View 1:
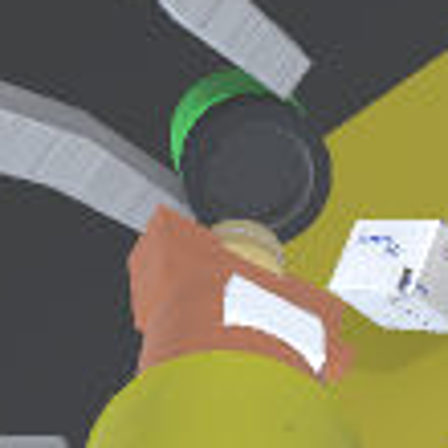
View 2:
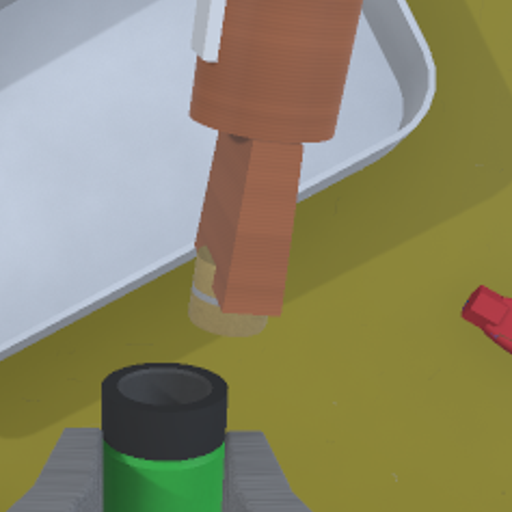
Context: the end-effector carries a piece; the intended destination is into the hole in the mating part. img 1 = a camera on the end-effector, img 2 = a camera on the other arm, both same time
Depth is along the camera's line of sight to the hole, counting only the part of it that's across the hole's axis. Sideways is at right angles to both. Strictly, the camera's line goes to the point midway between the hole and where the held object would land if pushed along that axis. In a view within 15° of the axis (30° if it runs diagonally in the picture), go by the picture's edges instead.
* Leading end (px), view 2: (226, 320)
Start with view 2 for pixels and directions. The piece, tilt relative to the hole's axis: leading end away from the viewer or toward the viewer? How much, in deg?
5 degrees away
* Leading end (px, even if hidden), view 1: (238, 263)
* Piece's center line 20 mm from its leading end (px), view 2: (251, 178)
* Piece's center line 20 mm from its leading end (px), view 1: (234, 323)
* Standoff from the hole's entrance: 9.2 mm
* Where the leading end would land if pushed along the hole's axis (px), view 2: (223, 381)
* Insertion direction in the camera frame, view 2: [-0.01, 0.91, 0.40]
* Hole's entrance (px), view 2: (164, 385)
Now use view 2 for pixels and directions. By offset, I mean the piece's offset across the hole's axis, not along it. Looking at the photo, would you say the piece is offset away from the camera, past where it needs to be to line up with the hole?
Yes
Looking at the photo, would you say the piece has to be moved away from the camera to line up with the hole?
No
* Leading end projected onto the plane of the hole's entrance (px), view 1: (230, 241)
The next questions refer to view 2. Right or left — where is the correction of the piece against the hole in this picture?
Left
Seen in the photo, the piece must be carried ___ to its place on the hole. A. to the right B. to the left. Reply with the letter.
B
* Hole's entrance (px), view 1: (258, 177)
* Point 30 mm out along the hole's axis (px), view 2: (169, 169)
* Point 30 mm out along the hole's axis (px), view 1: (293, 246)
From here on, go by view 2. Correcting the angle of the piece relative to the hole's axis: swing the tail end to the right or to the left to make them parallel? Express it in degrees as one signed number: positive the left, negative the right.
6
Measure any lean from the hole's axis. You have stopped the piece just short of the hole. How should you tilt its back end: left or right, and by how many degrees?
Left, 6°
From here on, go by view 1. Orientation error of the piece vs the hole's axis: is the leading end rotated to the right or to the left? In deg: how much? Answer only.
8 degrees right
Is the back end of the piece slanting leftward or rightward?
It slants leftward.
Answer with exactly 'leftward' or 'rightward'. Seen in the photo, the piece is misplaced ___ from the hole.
leftward
